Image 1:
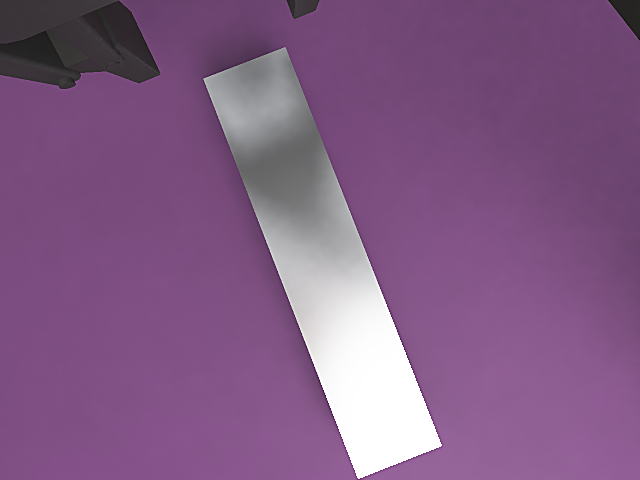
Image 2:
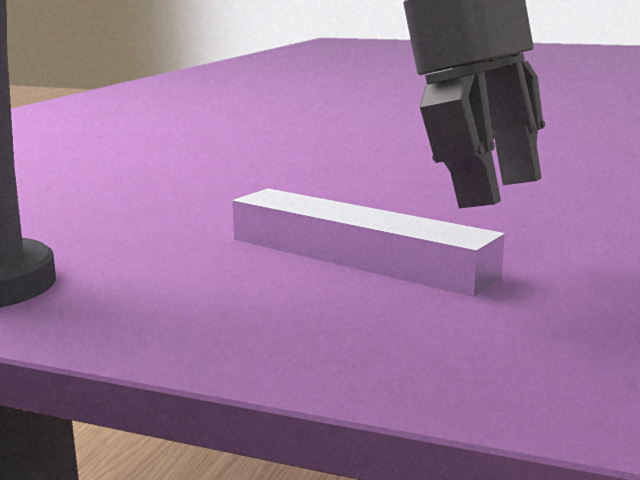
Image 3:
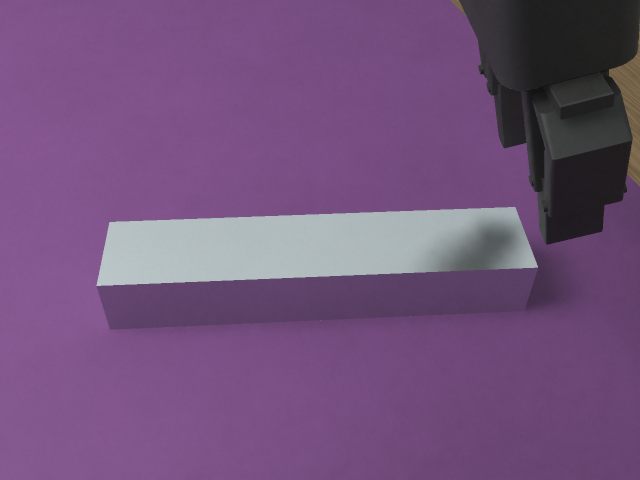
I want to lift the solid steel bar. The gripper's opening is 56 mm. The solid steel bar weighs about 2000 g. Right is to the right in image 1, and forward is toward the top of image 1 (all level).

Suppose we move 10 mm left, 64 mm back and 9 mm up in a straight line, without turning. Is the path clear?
Yes
